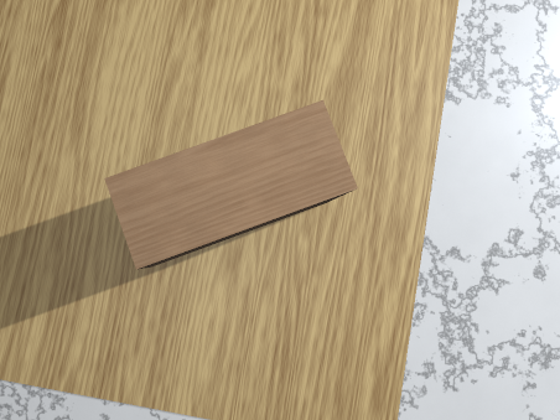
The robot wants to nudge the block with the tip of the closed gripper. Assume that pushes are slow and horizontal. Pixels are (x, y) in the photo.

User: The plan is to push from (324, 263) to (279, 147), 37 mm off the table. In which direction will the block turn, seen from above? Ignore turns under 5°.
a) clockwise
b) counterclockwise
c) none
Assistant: b

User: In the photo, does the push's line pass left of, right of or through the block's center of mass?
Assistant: Right of it

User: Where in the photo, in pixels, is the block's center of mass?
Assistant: (228, 192)
